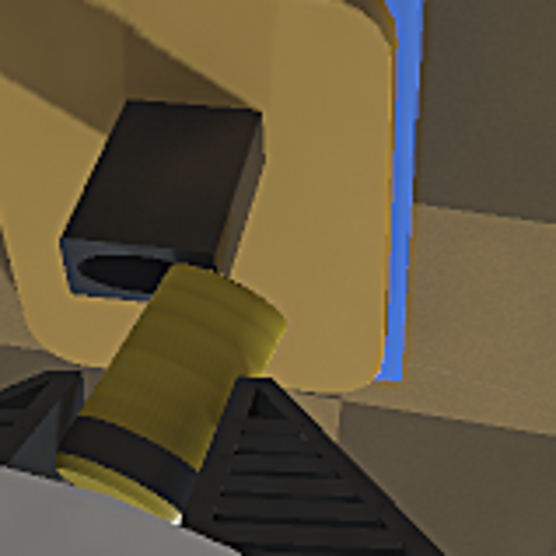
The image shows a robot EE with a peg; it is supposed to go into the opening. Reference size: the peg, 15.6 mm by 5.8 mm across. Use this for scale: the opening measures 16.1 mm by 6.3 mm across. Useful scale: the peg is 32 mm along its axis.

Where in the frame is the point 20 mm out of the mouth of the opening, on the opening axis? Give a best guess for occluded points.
[91, 398]
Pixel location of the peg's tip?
[232, 290]
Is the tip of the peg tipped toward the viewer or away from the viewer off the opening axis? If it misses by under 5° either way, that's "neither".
neither
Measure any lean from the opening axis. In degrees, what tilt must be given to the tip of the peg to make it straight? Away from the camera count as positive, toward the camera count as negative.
+4°
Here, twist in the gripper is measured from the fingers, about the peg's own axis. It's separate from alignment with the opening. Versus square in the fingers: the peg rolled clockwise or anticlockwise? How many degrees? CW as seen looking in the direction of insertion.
Clockwise, 20°
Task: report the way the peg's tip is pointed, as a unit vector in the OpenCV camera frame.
[0.34, -0.65, 0.68]
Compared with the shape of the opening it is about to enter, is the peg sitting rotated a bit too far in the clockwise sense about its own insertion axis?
Yes
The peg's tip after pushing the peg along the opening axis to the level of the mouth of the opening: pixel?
[234, 283]
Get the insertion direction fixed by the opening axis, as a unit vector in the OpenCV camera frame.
[0.17, -0.67, 0.72]
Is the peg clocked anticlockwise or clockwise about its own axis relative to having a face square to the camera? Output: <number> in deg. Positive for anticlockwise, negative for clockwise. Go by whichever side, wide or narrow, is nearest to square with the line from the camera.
4
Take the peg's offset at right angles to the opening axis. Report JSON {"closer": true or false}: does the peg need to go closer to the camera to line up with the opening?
{"closer": false}
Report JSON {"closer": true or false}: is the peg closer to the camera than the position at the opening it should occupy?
{"closer": true}
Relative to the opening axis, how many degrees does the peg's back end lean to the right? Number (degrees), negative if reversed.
-9
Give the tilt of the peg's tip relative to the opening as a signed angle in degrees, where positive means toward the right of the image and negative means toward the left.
+9°
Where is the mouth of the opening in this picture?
[140, 274]
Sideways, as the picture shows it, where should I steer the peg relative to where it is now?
Further left
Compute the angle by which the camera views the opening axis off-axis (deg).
47°
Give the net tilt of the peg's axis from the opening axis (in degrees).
10°
